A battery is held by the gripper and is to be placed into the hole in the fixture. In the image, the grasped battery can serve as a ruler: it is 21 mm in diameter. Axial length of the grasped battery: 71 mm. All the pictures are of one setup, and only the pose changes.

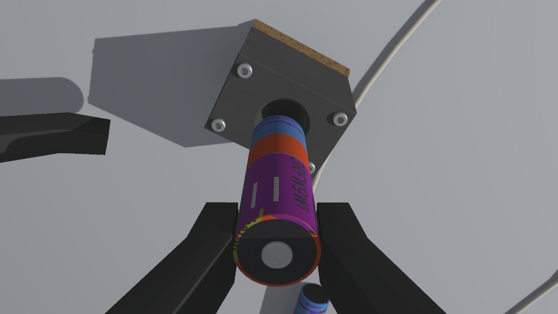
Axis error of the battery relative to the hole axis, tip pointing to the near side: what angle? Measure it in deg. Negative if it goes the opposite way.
-5.5
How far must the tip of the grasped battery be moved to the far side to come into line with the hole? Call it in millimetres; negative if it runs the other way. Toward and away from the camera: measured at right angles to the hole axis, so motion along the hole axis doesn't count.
5.3
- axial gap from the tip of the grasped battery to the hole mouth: 27.3 mm

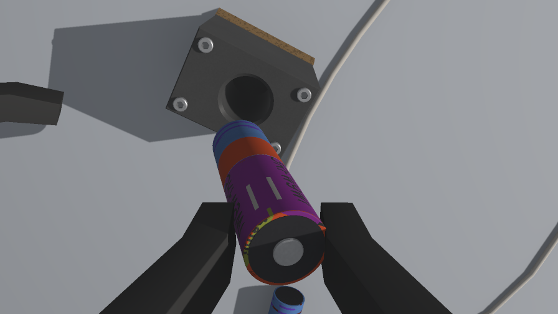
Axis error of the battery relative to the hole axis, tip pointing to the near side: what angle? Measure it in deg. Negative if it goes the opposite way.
-5.4
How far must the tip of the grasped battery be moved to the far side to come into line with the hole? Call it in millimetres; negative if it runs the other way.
-8.4
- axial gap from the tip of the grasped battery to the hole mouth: 30.5 mm

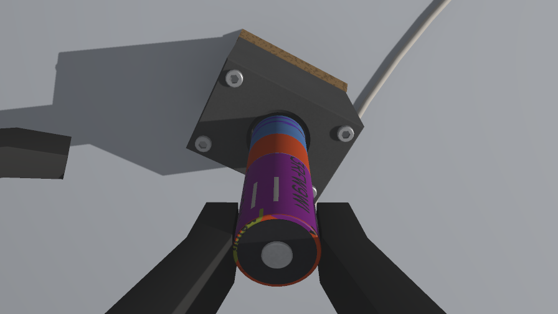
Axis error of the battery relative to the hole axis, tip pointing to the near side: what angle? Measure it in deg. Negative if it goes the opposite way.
0.0
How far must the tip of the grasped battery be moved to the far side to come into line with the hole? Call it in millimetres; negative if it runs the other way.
0.0
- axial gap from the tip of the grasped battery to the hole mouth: 0.1 mm

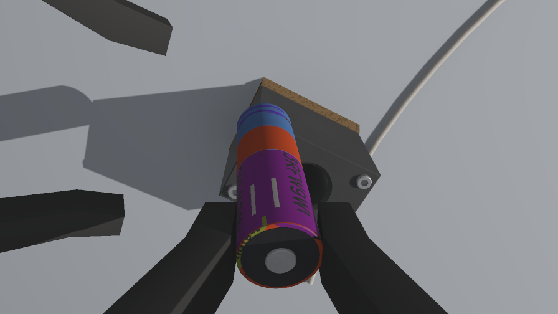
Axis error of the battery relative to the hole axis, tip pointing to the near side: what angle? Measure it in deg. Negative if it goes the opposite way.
6.0
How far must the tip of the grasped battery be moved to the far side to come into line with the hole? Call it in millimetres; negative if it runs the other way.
31.5
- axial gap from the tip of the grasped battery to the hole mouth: 7.4 mm
